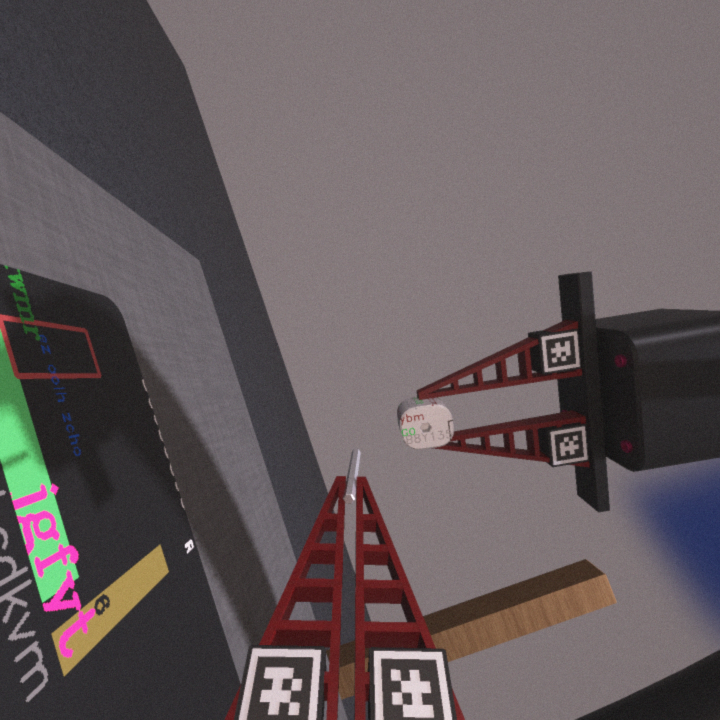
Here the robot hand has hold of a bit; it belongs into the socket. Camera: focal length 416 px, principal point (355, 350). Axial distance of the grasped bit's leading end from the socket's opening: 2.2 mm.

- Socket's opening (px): (425, 428)
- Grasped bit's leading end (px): (356, 452)
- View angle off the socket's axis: 20°
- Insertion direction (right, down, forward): [0.02, -0.14, 0.99]
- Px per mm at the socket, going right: 2.5
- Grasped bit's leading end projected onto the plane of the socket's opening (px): (356, 450)
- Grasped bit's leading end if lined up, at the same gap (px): (426, 430)
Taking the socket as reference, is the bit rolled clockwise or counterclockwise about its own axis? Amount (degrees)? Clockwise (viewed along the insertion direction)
10° clockwise
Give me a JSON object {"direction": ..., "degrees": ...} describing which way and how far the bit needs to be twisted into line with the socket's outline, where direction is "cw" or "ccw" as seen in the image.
{"direction": "ccw", "degrees": 10}
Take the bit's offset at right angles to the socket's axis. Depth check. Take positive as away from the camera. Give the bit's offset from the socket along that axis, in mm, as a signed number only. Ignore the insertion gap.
+4
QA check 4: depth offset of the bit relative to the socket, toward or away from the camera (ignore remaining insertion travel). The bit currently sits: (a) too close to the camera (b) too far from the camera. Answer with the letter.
b
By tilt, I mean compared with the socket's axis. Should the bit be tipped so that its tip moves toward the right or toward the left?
Its tip should move toward the left.
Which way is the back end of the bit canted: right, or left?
It's canted left.
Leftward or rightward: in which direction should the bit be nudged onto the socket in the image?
Rightward
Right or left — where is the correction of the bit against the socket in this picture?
Right
